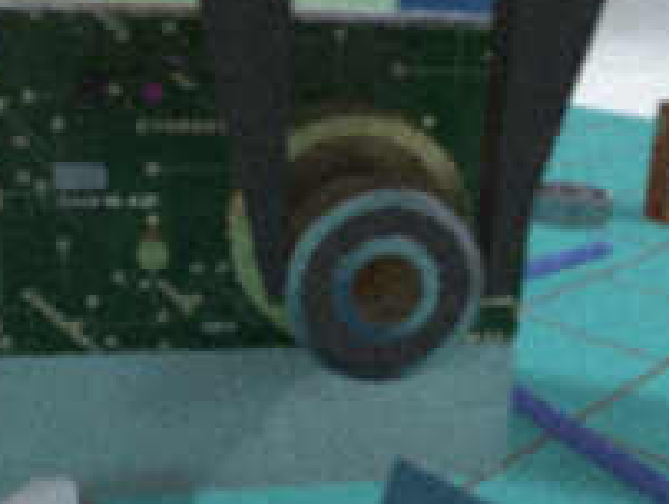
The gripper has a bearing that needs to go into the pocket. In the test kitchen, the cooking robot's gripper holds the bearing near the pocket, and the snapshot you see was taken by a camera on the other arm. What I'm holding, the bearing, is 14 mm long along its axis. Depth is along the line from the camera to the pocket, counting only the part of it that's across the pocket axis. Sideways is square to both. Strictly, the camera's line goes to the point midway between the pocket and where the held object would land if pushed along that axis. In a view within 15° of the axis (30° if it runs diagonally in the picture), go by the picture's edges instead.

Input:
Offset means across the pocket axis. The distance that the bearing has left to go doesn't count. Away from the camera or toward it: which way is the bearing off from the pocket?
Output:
away

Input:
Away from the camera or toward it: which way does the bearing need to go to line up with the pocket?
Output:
toward
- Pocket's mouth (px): (353, 234)
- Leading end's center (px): (371, 265)
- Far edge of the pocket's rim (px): (398, 312)
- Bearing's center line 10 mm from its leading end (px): (382, 283)
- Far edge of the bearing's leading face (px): (413, 339)
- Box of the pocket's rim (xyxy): [254, 137, 448, 326]
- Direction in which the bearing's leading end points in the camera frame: [-0.21, -0.30, 0.93]
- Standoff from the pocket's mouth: 0.5 mm
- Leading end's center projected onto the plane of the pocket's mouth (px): (370, 264)
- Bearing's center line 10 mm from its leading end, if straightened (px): (381, 283)
